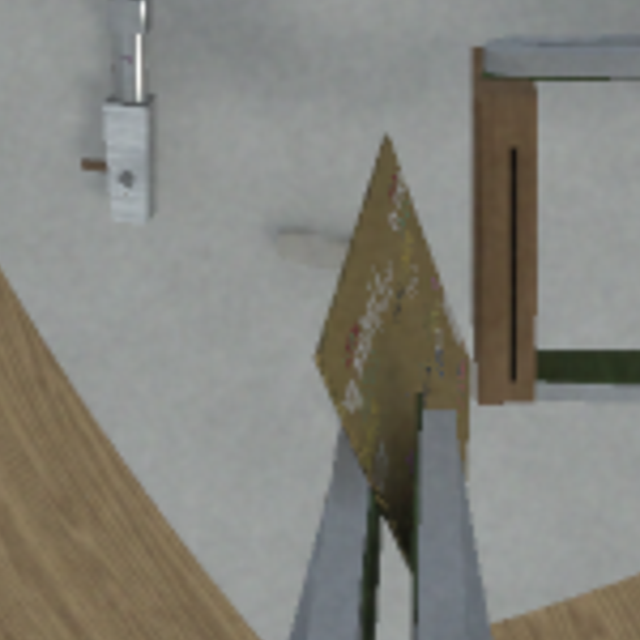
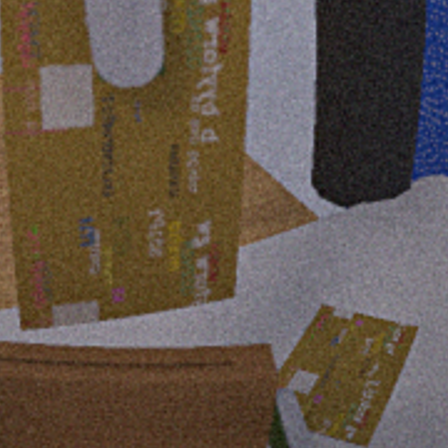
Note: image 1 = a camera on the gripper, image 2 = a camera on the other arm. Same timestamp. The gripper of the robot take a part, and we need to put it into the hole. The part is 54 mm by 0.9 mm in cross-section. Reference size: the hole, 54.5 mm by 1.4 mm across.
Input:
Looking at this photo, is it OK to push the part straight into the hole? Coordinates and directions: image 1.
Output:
No. Tilt the part's tail end 3 degrees right, pivoting on its tip. Turn it 17 degrees clockwise, as seen from its tail end. Shift the part 16.2 mm right and 5.3 mm away from the camera. Then push it straight in.
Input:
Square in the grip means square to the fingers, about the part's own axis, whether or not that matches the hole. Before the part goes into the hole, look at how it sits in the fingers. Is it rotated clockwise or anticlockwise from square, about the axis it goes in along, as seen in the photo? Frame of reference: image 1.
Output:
It's rotated anticlockwise from square.
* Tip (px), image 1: (429, 254)
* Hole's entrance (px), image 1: (513, 271)
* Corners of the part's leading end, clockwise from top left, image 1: (386, 140), (390, 139), (470, 357), (465, 358)
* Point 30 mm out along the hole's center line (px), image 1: (523, 344)
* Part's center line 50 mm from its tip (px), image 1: (410, 384)
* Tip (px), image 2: (131, 316)
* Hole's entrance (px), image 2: (109, 363)
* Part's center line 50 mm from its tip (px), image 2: (131, 131)
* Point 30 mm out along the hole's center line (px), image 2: (104, 260)
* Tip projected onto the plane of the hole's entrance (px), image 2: (131, 318)
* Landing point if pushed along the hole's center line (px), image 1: (429, 252)
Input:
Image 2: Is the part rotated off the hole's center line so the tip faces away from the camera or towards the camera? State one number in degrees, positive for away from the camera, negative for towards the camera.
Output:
-3
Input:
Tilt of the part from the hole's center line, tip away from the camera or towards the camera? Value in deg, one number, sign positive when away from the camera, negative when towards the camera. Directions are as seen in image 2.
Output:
-3
